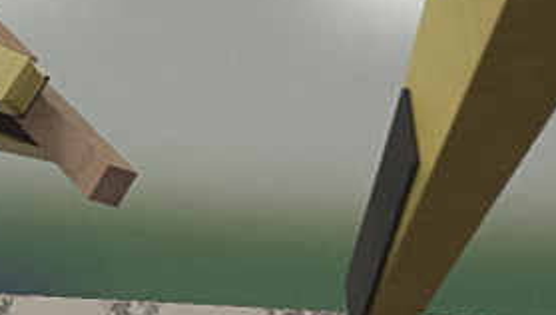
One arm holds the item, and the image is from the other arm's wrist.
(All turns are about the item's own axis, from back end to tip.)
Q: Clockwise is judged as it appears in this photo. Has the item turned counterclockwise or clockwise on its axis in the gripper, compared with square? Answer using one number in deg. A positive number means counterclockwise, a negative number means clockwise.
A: 23
